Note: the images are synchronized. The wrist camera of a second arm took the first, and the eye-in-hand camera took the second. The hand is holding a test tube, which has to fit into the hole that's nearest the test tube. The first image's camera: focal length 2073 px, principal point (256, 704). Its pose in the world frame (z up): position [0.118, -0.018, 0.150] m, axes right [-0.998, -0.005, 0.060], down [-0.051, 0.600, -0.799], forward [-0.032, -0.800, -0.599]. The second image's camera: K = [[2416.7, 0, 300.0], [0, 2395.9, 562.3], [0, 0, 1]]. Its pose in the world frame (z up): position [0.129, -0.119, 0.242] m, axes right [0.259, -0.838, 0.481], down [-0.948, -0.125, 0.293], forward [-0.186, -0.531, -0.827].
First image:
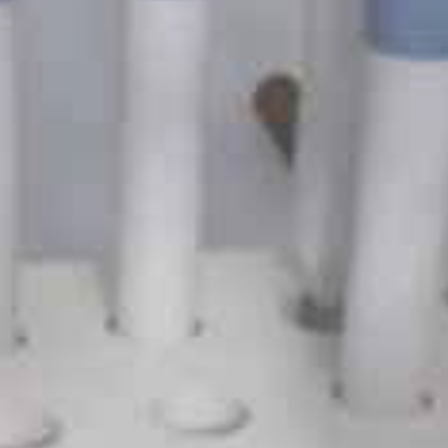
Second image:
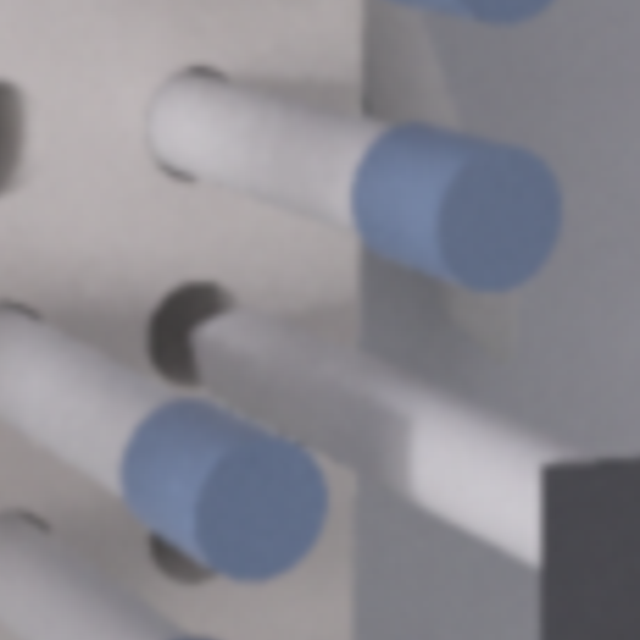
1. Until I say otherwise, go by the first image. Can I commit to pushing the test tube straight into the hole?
Yes. It's lined up and straight, so push it straight in.
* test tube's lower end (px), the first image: (325, 302)
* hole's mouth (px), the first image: (324, 312)
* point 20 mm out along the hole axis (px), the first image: (340, 137)
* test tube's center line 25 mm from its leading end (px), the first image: (345, 79)
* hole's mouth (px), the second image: (196, 334)
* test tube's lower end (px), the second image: (202, 337)
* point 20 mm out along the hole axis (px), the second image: (301, 384)
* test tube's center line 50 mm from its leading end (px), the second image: (502, 480)
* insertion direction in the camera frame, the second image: [-0.48, -0.29, 0.83]
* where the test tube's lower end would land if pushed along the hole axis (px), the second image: (196, 334)
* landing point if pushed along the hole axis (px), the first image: (325, 312)
